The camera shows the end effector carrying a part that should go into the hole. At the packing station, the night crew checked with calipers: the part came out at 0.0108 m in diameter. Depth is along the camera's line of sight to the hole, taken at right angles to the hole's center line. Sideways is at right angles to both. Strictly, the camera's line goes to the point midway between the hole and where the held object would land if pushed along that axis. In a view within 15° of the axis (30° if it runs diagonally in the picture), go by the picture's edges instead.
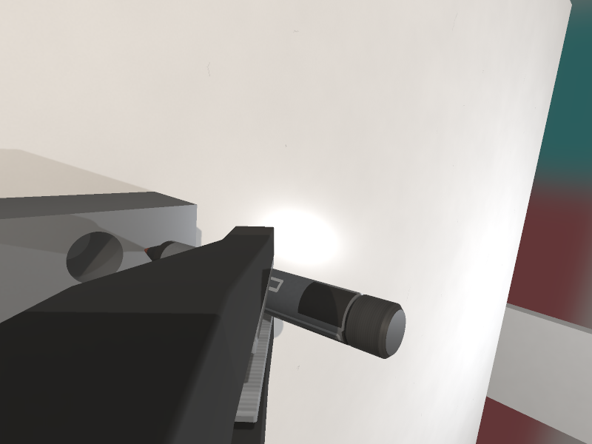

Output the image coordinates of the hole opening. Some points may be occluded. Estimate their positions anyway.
[96, 257]
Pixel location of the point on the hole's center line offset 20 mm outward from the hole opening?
[125, 277]
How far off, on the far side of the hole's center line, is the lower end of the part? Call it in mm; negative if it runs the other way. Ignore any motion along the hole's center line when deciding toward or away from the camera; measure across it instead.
12.1
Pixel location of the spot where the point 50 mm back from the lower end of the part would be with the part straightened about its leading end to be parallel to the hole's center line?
[242, 300]
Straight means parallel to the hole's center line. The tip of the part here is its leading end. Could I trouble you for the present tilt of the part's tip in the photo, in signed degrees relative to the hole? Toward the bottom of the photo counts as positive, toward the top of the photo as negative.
+5°
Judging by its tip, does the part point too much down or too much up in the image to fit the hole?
down
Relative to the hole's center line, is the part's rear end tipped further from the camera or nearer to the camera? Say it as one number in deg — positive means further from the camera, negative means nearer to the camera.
1
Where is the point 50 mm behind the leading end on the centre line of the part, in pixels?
[253, 285]
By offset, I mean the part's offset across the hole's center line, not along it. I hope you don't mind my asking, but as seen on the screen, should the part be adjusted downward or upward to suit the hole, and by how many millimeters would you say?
Downward, 9.6 mm
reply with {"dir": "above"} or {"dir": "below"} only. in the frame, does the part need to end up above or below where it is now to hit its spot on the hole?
{"dir": "below"}
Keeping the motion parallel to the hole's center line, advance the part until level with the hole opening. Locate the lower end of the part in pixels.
[145, 249]
